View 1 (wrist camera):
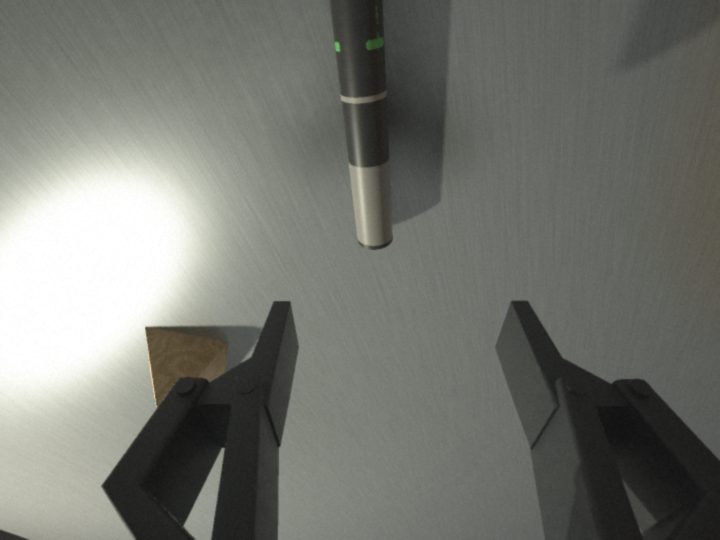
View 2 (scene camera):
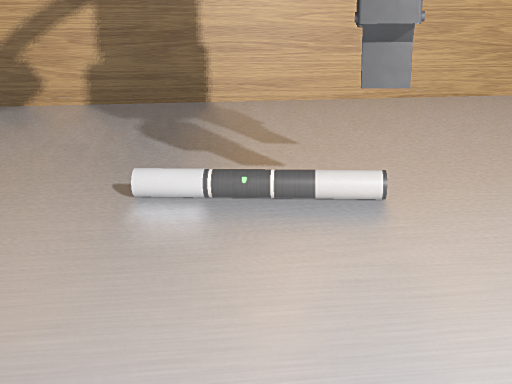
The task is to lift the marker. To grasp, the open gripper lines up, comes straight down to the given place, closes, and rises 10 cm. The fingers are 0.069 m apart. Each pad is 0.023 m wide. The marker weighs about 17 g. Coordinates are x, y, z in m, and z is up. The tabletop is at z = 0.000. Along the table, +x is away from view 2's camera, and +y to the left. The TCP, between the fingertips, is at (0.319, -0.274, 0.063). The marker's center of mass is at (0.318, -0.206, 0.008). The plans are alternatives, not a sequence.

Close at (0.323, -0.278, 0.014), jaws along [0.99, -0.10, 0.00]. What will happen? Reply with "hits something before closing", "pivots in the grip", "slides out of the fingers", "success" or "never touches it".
slides out of the fingers

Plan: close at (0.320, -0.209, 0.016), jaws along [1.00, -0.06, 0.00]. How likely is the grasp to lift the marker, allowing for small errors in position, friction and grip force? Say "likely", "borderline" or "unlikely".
unlikely

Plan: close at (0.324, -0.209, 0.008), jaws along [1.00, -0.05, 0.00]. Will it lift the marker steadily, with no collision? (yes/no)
yes

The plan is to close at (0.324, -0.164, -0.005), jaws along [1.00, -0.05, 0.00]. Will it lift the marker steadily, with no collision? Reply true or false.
false

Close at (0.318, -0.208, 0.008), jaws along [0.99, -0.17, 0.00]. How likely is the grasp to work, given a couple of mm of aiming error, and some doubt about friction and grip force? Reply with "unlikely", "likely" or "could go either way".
likely

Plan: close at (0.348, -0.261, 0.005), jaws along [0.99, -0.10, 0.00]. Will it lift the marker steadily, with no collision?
No.

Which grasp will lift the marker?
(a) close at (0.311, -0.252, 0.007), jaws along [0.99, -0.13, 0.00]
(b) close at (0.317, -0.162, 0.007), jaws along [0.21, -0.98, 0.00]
(a)

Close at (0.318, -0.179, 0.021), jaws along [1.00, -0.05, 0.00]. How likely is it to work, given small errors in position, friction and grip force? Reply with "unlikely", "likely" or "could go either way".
unlikely

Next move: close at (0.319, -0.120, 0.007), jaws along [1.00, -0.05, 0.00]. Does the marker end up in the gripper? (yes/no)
no

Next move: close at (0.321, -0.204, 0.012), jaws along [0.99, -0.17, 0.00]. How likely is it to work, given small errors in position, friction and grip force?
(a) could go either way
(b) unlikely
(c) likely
a
